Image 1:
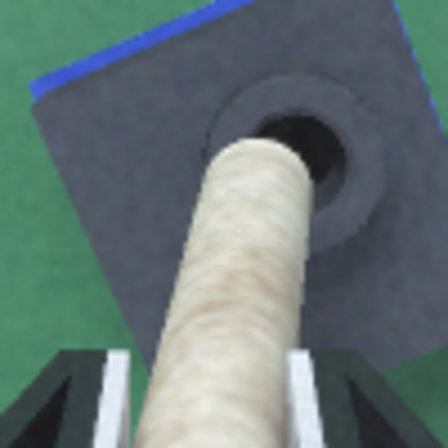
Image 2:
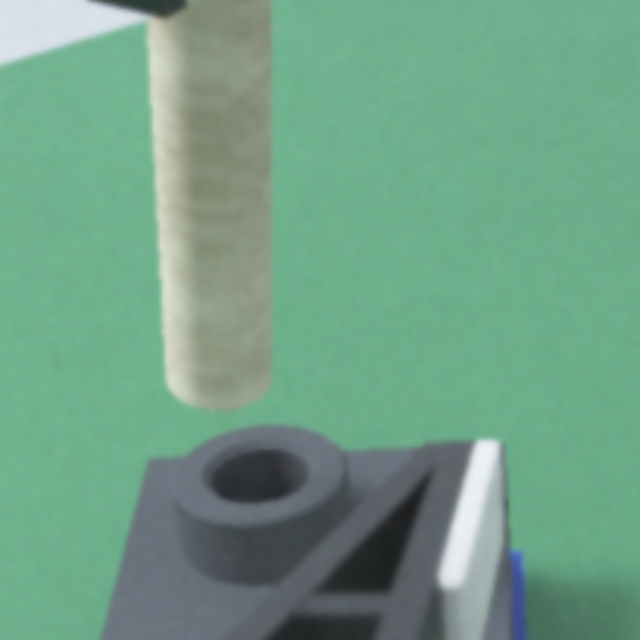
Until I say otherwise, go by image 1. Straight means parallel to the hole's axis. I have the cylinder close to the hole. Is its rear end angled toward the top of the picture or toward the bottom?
Bottom
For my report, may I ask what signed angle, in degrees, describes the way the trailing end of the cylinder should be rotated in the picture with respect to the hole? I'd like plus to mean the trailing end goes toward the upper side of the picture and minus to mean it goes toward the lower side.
+10.3°
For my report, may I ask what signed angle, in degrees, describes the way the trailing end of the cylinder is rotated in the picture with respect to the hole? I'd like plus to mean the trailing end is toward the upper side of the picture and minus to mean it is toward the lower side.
-10.3°
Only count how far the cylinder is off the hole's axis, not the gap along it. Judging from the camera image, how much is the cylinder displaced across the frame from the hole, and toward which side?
4.4 mm toward the left
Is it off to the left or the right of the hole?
left
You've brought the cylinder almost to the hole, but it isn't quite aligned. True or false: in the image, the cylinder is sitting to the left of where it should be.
True
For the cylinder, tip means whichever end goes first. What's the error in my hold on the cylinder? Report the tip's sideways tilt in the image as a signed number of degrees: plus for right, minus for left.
5.1°
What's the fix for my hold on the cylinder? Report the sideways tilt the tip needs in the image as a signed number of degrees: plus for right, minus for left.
-5.1°
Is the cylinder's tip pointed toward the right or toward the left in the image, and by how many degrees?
Toward the right, 5.1°
